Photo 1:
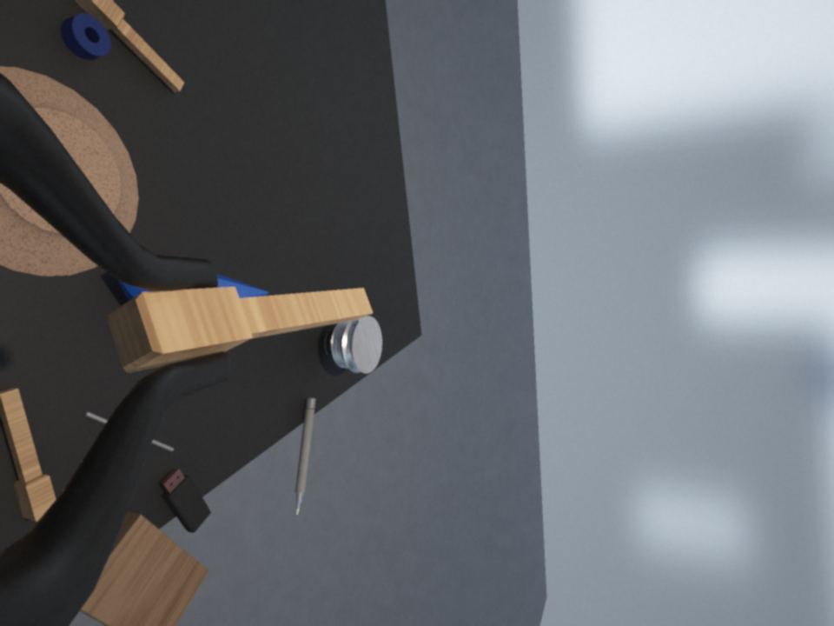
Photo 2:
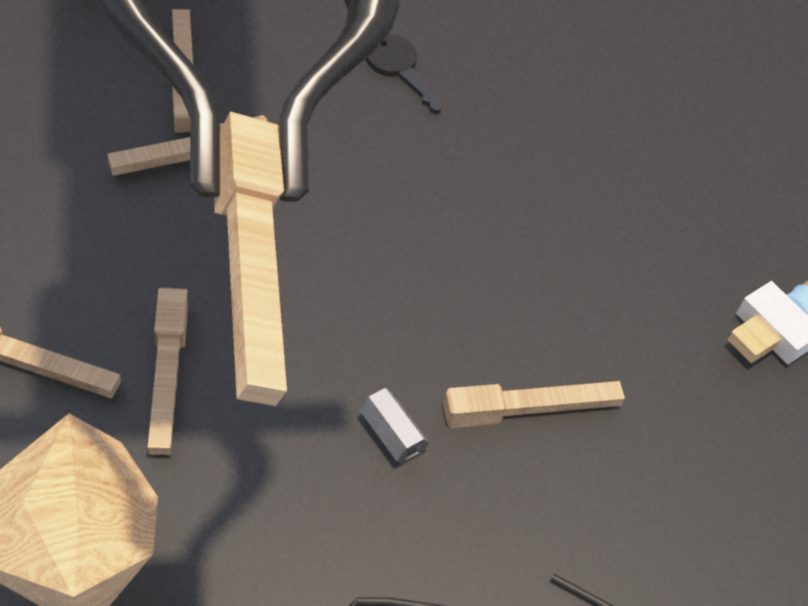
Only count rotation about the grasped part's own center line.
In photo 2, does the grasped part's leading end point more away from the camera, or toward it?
Toward
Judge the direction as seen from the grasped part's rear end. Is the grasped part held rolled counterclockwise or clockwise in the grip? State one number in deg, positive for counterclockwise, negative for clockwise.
15
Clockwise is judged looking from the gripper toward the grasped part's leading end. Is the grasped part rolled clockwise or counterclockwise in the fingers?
Counterclockwise
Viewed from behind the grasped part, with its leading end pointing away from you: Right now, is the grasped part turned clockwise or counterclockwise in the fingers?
Counterclockwise
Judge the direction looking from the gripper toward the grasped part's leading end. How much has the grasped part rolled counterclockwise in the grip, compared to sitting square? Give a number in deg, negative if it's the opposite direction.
15
